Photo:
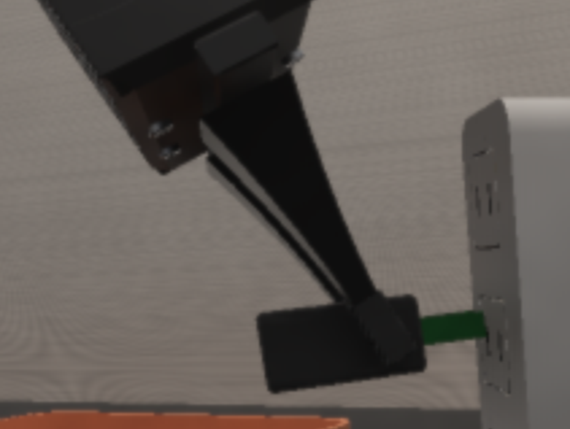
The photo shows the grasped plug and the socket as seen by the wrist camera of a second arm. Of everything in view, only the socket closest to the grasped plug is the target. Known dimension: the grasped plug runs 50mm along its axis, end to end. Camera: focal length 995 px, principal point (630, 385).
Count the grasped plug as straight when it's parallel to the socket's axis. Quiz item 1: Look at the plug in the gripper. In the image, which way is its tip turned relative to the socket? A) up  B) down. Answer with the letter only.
A

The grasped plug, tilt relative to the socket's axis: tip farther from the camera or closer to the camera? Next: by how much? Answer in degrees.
closer, 2°

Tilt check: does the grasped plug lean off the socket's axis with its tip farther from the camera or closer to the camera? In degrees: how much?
closer, 2°

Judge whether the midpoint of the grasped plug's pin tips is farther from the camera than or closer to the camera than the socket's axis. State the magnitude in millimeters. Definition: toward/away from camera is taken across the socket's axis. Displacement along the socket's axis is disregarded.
Hard to tell from this view: somewhere between 1.0 mm farther and 14.0 mm farther. A closer look or another angle would help.

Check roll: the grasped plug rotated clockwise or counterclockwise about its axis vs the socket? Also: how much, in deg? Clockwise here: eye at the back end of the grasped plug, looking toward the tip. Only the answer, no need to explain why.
counterclockwise, 2°

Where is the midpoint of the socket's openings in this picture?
(493, 343)

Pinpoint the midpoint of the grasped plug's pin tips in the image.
(480, 323)

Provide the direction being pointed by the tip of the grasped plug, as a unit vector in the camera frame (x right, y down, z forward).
[0.94, -0.15, 0.30]

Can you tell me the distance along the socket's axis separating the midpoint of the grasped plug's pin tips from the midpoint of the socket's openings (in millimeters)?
2.1 mm

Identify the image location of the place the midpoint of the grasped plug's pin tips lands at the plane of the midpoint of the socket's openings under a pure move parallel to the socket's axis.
(488, 322)

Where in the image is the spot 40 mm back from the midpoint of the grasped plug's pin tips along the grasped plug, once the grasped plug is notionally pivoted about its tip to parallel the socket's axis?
(306, 336)

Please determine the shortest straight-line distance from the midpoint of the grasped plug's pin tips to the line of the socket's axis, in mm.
6.1 mm

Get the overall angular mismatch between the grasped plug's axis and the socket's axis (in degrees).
4°
